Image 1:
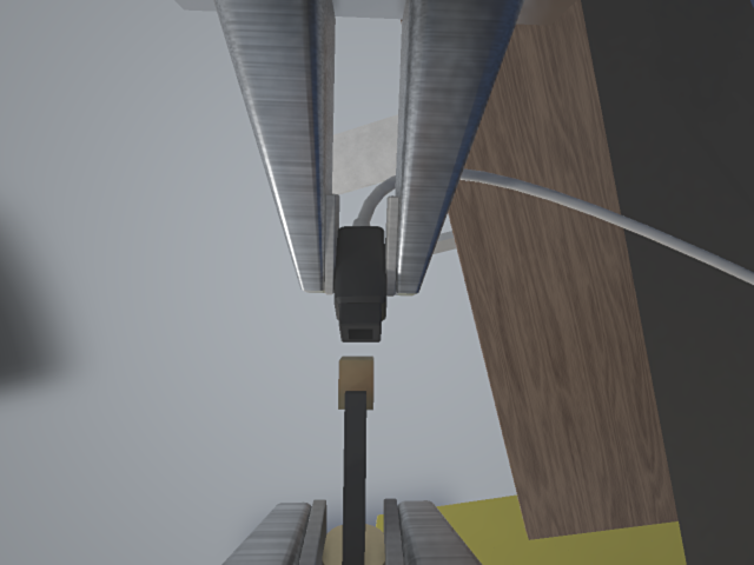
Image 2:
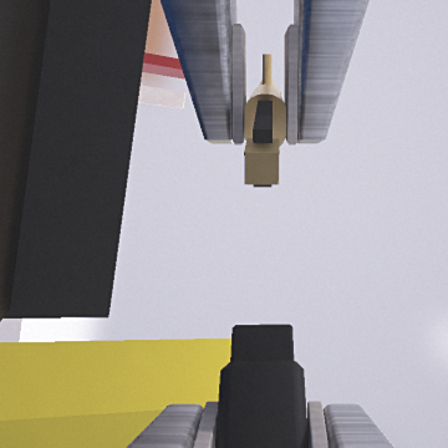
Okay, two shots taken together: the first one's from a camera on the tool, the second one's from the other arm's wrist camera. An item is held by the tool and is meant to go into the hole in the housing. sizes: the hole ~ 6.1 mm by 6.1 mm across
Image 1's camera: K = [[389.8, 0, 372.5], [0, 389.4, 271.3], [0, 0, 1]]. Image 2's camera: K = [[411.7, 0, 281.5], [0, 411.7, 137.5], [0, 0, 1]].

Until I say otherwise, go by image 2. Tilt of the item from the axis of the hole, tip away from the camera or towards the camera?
towards
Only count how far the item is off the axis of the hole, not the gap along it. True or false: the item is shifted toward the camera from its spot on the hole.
True
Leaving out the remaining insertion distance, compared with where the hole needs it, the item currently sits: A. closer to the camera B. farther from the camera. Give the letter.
A
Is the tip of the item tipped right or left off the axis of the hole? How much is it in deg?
1 deg left
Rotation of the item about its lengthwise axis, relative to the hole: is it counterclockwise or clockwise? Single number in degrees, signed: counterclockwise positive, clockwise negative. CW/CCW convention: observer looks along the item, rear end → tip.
0
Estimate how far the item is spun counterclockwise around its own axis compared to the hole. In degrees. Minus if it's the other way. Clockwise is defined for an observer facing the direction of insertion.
0
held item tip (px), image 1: (357,357)
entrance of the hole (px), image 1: (360,334)
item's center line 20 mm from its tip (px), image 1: (355,481)
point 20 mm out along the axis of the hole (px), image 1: (360,417)
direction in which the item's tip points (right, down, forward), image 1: [0.01, -0.99, 0.11]
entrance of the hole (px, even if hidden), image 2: (262,334)
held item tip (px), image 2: (261,169)
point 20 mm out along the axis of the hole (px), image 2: (262,236)
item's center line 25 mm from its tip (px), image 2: (264,128)
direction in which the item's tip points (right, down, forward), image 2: [0.02, 0.28, -0.96]
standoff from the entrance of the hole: 16.9 mm
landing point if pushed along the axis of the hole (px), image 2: (261,265)
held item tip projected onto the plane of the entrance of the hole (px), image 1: (358,275)
